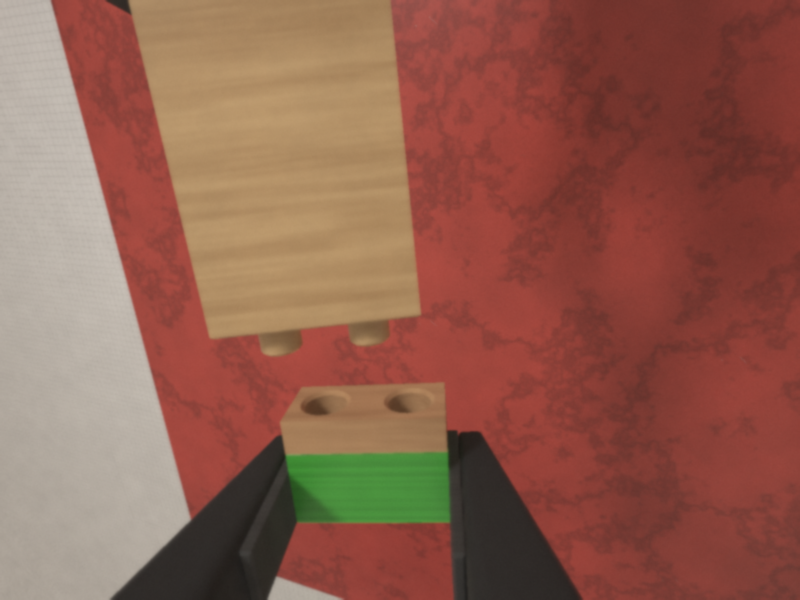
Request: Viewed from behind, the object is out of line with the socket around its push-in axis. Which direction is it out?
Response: Counterclockwise
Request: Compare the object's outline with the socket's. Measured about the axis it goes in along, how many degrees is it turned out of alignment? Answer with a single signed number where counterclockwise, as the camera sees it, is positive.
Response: +7 degrees
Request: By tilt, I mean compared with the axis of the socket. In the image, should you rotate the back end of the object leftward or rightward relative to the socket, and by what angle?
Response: Rightward, 2°
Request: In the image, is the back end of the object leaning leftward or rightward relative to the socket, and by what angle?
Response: Leftward, 2°
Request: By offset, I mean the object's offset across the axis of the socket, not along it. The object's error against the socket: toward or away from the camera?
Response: Away
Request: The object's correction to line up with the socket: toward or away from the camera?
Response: Toward
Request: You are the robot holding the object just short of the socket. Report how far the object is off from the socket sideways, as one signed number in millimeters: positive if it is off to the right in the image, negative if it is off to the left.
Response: -6.6 mm
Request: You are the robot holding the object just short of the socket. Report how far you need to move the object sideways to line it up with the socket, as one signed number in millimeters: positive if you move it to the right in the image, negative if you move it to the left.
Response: +6.6 mm
